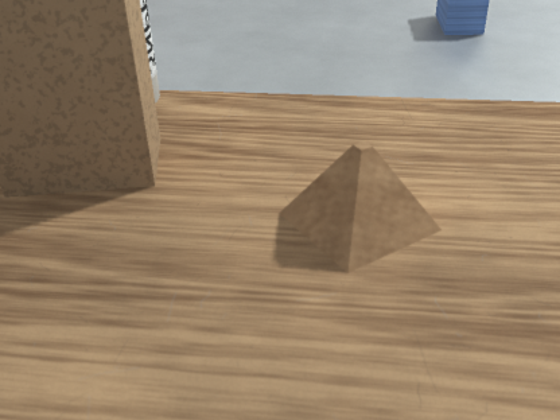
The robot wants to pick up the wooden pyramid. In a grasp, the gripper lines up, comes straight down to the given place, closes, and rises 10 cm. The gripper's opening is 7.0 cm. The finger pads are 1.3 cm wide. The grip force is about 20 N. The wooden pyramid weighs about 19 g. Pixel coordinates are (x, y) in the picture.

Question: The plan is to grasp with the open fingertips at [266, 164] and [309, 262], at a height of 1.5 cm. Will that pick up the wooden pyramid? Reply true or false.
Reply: false
